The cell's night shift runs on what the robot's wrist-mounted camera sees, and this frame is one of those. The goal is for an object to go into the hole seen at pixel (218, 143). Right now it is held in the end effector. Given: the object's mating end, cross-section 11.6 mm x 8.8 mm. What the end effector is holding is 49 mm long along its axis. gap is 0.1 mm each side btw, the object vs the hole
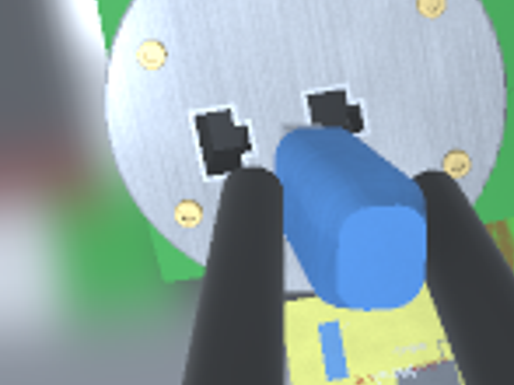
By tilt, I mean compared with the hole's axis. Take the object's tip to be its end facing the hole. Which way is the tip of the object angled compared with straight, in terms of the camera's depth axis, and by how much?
Away from the camera, 7°

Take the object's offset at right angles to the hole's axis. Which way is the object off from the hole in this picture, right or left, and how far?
Right, 14 mm

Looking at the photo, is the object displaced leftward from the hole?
No

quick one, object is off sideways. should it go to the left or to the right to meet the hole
to the left

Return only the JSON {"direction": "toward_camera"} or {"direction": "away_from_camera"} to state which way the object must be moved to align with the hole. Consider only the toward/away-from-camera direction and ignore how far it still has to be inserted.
{"direction": "away_from_camera"}

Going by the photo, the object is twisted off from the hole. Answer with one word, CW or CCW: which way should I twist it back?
CCW

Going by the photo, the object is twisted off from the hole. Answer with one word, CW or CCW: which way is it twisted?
CW

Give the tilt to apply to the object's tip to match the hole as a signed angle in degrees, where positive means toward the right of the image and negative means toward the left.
+8°
